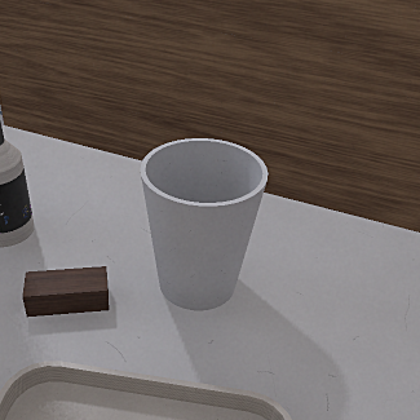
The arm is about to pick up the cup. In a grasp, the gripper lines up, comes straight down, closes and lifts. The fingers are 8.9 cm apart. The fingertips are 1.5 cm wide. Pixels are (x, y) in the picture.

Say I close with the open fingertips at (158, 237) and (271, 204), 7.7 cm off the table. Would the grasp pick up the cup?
Yes
